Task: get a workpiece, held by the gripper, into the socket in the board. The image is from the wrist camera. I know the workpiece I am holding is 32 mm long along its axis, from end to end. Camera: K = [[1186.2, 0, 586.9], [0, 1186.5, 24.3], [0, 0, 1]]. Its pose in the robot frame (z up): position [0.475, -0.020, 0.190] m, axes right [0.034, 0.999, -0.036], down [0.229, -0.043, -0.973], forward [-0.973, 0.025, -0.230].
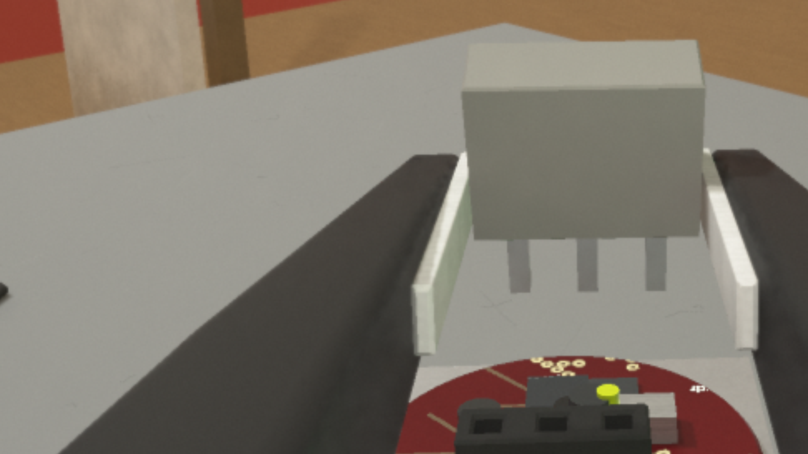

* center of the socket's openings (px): (553,421)
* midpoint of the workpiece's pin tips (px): (587,284)
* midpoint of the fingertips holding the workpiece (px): (585,175)
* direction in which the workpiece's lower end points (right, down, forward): [0.02, 0.85, 0.52]
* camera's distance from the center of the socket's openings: 15.3 cm
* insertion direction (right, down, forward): [0.04, 0.97, 0.23]
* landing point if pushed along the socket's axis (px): (593,418)
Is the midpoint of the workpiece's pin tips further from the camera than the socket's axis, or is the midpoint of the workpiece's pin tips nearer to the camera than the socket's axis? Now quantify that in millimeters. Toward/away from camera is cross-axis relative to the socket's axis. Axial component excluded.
0.2 mm further
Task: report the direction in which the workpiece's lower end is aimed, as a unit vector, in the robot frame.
[-0.31, -0.01, -0.95]
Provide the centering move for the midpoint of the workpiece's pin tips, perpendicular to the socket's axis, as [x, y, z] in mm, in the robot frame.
[0.2, -4.9, 0.0]
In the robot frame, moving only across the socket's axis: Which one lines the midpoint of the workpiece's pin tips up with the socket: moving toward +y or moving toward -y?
-y
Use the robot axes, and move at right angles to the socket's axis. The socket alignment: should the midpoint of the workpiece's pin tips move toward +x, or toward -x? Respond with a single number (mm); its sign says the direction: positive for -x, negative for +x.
-0.2
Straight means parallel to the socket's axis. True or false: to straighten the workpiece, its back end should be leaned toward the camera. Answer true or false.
false
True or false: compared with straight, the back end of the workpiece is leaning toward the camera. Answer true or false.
true
